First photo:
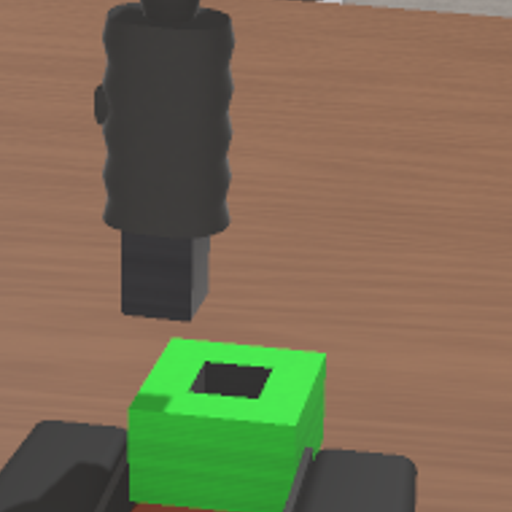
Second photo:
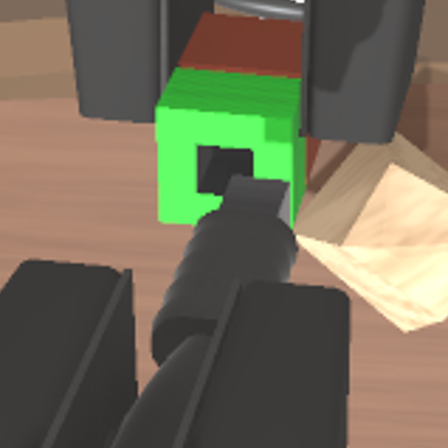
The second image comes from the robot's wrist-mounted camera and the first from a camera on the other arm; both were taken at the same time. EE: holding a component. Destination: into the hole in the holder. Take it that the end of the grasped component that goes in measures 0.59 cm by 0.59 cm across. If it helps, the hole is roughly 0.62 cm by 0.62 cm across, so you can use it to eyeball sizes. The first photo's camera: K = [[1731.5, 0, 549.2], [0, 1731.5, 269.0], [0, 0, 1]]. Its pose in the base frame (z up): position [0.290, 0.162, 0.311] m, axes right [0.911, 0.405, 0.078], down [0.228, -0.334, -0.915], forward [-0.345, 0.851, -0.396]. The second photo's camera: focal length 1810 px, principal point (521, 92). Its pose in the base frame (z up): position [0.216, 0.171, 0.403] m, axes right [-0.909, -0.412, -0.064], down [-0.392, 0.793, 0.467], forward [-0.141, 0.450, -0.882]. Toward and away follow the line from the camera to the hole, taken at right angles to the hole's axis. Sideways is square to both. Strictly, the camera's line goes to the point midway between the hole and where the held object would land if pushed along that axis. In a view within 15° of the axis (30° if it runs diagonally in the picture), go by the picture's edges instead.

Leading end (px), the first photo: (165, 305)
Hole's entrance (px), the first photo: (231, 379)
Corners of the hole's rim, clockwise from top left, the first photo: (204, 361), (273, 368), (258, 399), (187, 392)
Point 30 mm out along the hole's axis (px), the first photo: (234, 49)
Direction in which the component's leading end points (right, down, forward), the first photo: [-0.10, 0.92, 0.38]
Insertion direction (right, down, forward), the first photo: [-0.08, 0.92, 0.39]
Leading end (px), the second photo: (262, 201)
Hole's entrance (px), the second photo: (224, 171)
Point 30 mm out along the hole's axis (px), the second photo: (155, 339)
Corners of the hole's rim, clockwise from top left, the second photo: (195, 144), (253, 149), (253, 198), (196, 193)
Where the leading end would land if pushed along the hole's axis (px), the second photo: (275, 165)
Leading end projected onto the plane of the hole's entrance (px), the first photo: (166, 380)
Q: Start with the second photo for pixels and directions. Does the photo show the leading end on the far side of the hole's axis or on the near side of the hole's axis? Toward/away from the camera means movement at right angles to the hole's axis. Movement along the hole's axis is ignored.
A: Near side
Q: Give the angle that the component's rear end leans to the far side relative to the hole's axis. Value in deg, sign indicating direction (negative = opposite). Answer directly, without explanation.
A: +1
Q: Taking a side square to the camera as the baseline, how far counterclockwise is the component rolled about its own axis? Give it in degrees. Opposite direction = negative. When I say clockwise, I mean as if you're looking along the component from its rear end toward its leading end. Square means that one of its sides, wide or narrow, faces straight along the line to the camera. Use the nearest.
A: +18
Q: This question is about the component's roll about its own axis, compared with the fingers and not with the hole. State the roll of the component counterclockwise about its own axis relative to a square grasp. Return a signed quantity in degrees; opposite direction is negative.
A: 0
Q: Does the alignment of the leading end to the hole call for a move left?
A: Yes
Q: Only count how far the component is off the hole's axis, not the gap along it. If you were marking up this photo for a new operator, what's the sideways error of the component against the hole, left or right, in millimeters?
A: Right, 4.7 mm
